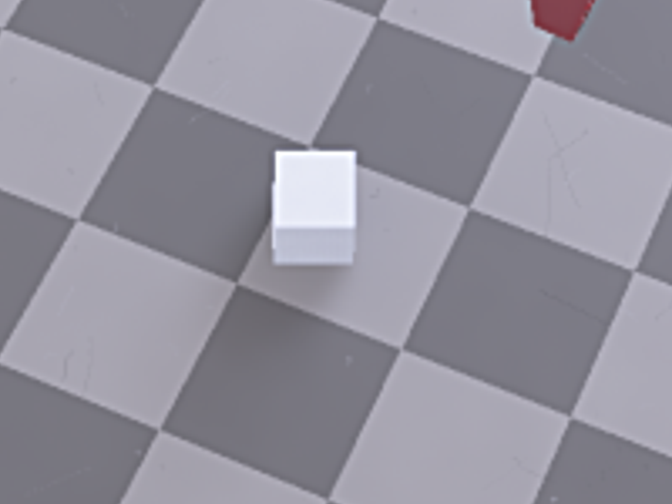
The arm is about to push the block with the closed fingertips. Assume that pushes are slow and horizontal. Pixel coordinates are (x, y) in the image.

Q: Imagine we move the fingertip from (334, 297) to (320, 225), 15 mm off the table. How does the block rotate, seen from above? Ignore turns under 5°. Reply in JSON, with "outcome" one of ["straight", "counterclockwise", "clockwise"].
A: {"outcome": "straight"}
